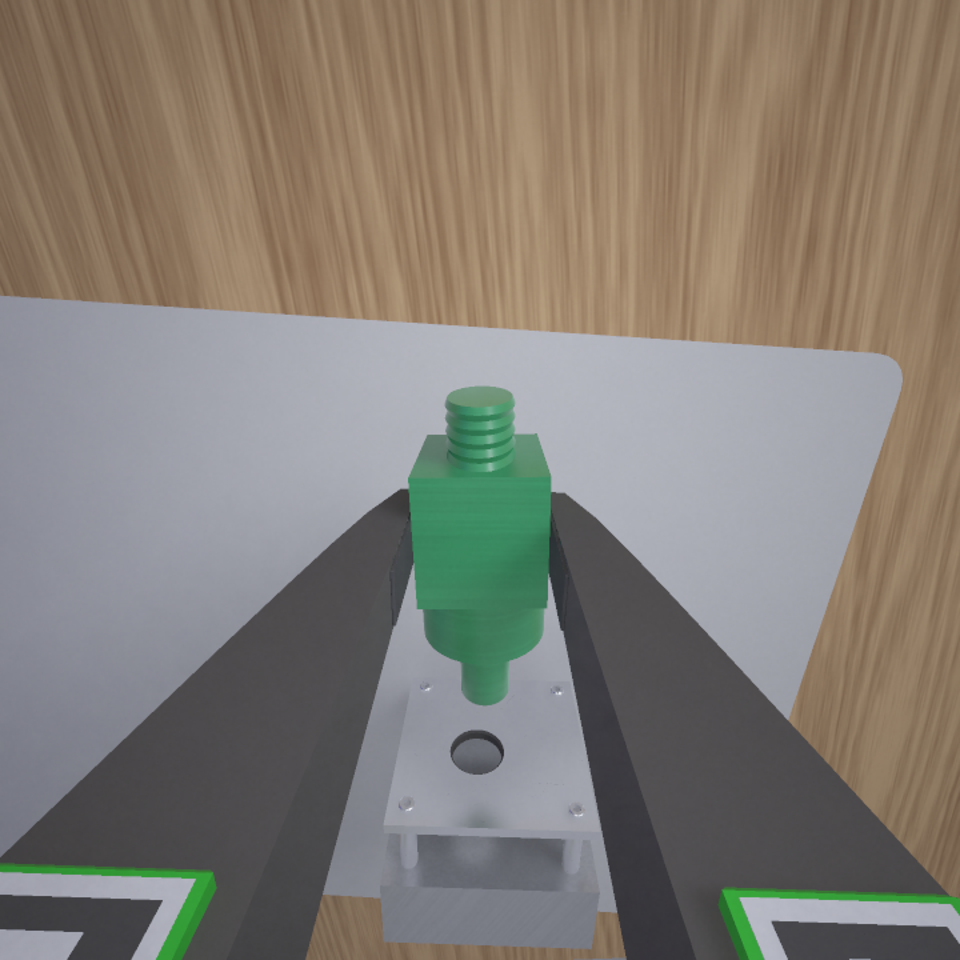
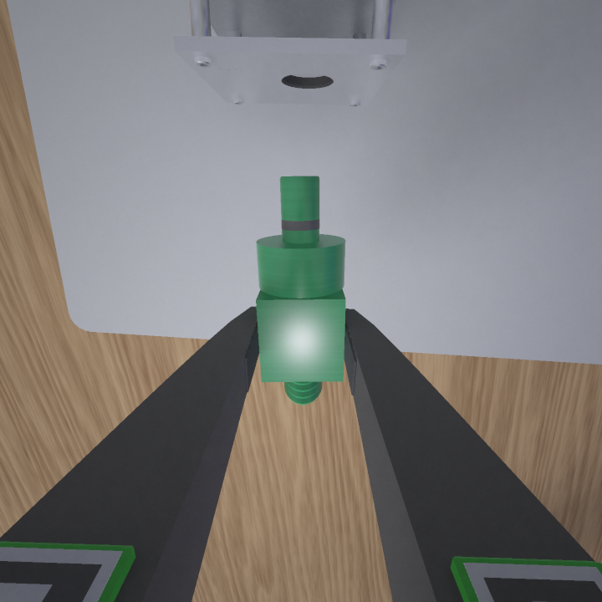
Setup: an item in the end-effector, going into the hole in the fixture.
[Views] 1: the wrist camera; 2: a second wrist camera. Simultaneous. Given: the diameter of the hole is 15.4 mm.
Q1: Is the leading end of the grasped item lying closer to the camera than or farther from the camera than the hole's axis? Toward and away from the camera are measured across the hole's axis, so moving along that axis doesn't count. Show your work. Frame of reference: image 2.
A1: Image 2: tip at (299, 176), hole at (307, 81)
Image 1: tip at (485, 688), hole at (477, 751)
Let g be the gap along the axis, d the offset away from image 2's camera, and s the offset to the right in image 2
s ≈ -1.9 mm
In image 2 it looks 26.5 mm out along the axis: 0.97 g + 0.24 d = 26.5
In image 1 it looks 15.7 mm out along the axis: 0.67 g + 0.74 d + 0.01 s = 15.7
Solving: g = 28.4 mm, d = -4.5 mm
=> Closer
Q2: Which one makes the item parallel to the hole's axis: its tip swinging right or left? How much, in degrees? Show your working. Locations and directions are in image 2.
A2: Tip at (299, 176)
50 mm back along its center line: (302, 313)
If it were straight, that would be at (297, 313)
The difference has a component of 4.7 px right
At about 2.56 px/mm, that's 4.7 / 2.56 = 1.8 mm
Its tail end leans asin(1.8 / 50) = 2° that way, so its tip points left
=> Right, 2°
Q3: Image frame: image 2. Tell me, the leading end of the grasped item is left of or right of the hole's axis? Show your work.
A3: Tip at (299, 176), hole at (307, 81)
Gap along the axis ≈ 28.5 mm
Pushed straight in, it lands at (301, 77)
Its miss has a component of 6.1 px left
Scale that way ≈ 3.18 px/mm
Offset = 6.1 / 3.18 = 1.9 mm
=> Left
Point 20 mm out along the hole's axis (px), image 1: (478, 700)
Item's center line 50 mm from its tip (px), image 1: (482, 528)
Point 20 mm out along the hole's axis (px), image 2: (305, 150)
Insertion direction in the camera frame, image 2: [0.02, -0.94, -0.34]
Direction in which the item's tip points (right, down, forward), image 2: [-0.02, -0.94, -0.35]
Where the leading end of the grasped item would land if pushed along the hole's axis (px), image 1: (482, 764)
